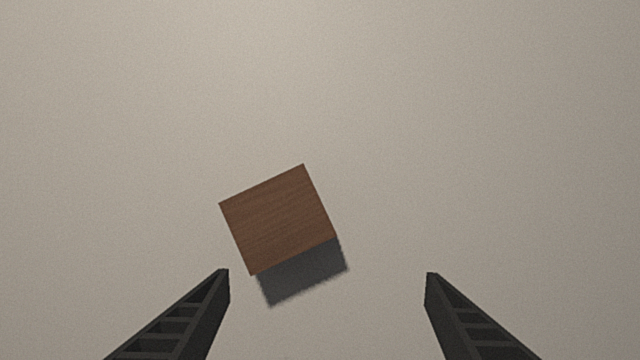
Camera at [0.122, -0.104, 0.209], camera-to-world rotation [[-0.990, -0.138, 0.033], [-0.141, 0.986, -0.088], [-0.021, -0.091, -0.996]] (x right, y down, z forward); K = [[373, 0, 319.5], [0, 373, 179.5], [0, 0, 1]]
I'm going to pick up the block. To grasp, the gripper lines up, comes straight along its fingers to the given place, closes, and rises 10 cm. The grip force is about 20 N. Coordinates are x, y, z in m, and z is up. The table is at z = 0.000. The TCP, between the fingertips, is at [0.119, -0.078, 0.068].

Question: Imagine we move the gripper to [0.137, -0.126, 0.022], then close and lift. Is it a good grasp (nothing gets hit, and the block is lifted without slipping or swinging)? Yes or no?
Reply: No

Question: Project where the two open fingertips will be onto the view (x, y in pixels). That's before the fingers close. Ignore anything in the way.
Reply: [234, 166] and [376, 167]

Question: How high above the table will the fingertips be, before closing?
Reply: 0.022 m

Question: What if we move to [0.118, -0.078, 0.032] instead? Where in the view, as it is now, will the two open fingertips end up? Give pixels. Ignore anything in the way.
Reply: [252, 270] and [406, 273]

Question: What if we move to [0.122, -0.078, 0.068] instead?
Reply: [222, 284] and [417, 287]

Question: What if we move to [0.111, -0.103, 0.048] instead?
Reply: [268, 219] and [436, 222]

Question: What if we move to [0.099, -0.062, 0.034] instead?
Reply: [287, 312] and [446, 315]

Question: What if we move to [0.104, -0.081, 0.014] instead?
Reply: [286, 262] and [427, 265]

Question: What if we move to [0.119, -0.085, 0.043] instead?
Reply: [247, 256] and [411, 259]
